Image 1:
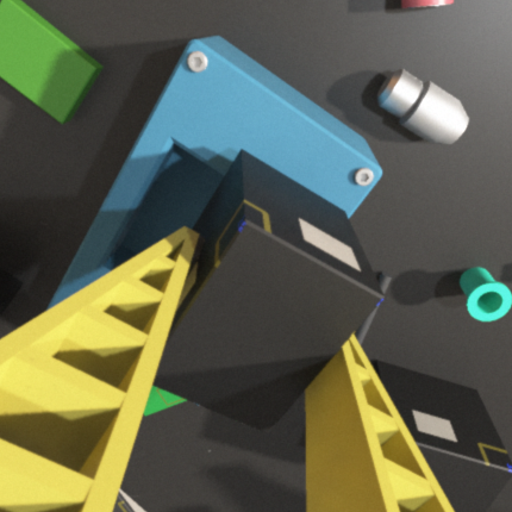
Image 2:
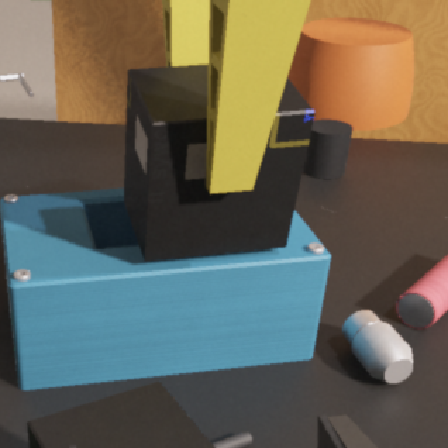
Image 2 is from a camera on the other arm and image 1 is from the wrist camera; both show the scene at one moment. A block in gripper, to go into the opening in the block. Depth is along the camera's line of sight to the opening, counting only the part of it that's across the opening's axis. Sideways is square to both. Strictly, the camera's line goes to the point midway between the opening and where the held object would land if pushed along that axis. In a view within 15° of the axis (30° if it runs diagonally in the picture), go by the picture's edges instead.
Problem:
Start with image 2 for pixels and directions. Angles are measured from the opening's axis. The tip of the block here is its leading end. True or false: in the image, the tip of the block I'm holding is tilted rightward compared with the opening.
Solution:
False
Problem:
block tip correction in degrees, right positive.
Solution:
2
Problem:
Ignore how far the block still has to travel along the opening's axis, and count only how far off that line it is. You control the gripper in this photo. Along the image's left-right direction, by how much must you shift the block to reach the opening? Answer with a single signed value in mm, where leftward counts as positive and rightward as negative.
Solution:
+19.6 mm
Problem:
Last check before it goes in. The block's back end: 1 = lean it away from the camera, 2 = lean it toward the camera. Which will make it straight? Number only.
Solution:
1
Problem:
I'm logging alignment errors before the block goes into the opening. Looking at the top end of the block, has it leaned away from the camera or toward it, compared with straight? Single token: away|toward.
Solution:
toward
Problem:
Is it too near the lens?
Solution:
Yes
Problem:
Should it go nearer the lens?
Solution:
No
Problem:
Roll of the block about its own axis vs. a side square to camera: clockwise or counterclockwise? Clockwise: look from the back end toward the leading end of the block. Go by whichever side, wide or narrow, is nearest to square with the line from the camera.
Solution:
counterclockwise
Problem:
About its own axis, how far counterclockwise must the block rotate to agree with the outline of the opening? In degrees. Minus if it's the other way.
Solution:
-1
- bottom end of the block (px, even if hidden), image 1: (251, 244)
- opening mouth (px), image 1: (185, 240)
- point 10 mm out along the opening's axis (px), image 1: (180, 250)
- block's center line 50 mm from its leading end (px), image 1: (256, 323)
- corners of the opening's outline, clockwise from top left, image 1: (172, 143), (276, 211), (197, 323), (101, 268)
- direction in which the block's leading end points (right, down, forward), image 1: [-0.05, -0.51, 0.86]
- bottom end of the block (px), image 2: (201, 224)
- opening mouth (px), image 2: (155, 217)
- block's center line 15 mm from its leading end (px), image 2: (205, 192)
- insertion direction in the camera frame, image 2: [0.02, 0.81, 0.59]
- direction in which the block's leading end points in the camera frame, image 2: [0.00, 0.72, 0.69]
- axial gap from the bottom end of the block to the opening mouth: 5.7 mm
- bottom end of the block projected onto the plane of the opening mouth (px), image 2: (200, 236)
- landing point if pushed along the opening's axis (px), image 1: (252, 238)
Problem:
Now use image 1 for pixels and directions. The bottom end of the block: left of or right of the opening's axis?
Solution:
right
